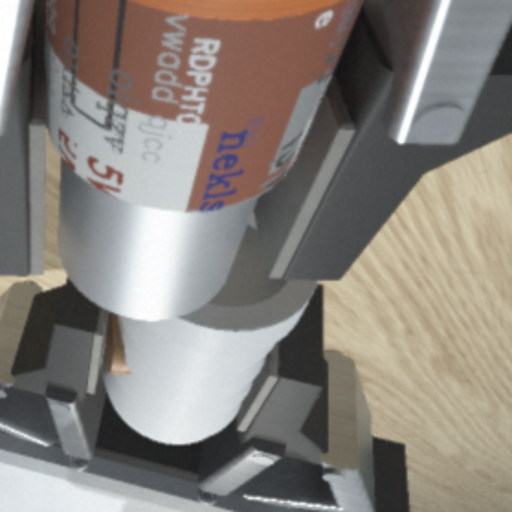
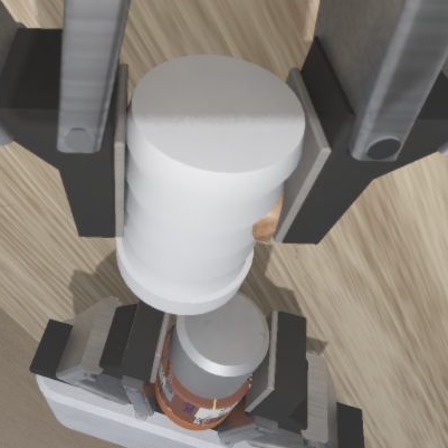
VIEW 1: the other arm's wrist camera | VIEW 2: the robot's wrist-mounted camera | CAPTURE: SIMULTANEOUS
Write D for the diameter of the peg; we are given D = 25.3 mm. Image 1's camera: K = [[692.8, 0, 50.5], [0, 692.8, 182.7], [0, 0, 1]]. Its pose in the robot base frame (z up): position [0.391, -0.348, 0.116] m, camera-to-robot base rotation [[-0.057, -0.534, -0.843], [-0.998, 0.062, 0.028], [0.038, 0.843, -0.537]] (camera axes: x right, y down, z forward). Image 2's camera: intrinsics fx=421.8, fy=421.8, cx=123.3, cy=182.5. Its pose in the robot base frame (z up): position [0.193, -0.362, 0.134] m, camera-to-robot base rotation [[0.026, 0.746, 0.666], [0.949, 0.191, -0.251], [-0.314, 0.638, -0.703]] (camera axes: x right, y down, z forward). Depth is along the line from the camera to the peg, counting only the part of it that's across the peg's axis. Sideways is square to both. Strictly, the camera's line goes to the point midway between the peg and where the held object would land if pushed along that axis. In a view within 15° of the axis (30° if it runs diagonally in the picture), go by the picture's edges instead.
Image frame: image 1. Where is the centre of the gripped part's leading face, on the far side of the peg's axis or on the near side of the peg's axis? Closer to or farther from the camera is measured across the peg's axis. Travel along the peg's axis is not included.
Far side
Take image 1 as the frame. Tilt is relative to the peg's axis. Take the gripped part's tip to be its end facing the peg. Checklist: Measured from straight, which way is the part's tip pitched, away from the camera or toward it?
The tip is pitched 2° away from the camera.
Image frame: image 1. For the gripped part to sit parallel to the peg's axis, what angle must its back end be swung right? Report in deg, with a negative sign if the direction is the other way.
0
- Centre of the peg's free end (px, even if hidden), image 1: [142, 250]
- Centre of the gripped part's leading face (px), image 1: [217, 241]
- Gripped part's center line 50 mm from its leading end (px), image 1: [171, 375]
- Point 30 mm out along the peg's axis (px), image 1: [123, 345]
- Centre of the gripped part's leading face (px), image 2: [180, 252]
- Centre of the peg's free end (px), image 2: [223, 325]
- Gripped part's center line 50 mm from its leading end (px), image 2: [214, 116]
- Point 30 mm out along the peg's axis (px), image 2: [250, 272]
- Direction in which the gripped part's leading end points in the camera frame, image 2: [-0.01, 0.61, 0.79]
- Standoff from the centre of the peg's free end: 13.0 mm
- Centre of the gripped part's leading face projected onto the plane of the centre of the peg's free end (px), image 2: [175, 274]
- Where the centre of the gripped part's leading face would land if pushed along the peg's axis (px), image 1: [234, 194]
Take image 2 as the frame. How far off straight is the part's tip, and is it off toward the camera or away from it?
2°, away from the camera
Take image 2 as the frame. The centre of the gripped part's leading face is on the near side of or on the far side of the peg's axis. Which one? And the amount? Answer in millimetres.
Far side, 9.0 mm
